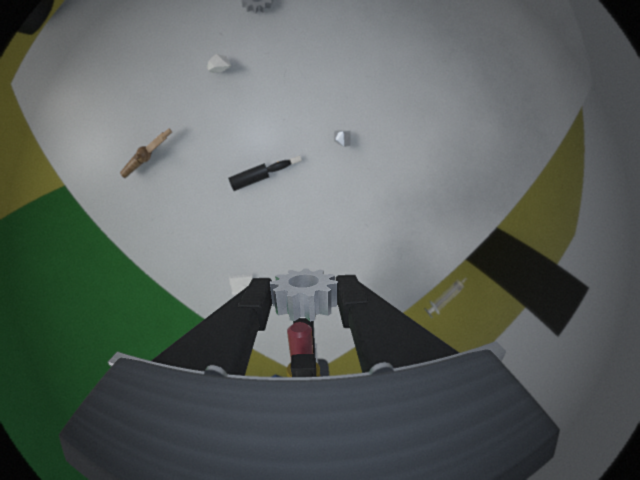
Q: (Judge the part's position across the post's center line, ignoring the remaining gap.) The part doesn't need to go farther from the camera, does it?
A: Yes, it does.
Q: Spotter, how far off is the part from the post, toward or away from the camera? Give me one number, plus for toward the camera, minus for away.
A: +5.4 mm
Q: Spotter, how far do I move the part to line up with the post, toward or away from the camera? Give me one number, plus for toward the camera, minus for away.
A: -5.4 mm
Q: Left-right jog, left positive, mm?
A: 3.8 mm
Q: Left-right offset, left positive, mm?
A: -3.8 mm
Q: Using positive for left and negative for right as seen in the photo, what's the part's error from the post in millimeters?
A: -3.8 mm
